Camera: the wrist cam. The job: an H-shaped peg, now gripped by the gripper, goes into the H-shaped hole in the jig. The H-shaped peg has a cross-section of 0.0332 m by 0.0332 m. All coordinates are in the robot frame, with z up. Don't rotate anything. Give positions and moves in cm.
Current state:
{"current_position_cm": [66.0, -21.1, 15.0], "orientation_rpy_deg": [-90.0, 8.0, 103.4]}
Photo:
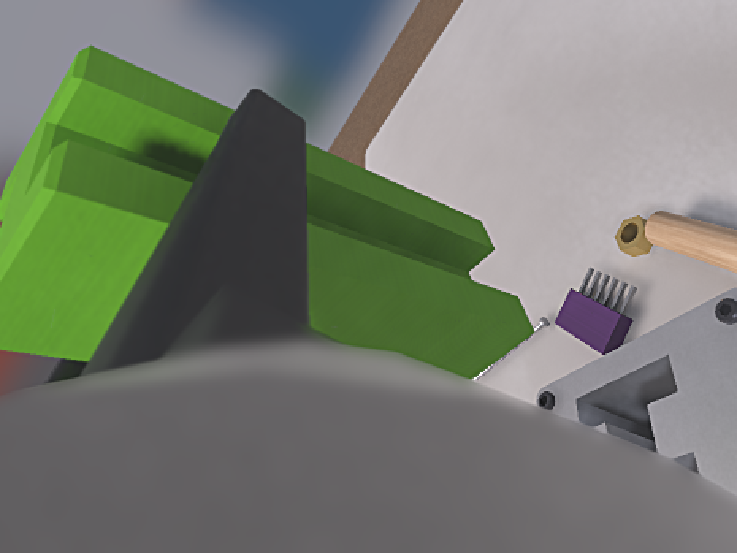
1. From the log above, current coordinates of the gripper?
[66.0, -21.1, 15.0]
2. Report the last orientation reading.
[-90.0, 8.0, 103.4]
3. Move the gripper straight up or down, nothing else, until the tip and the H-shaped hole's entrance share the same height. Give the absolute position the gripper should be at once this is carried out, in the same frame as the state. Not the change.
[66.0, -21.1, 10.0]
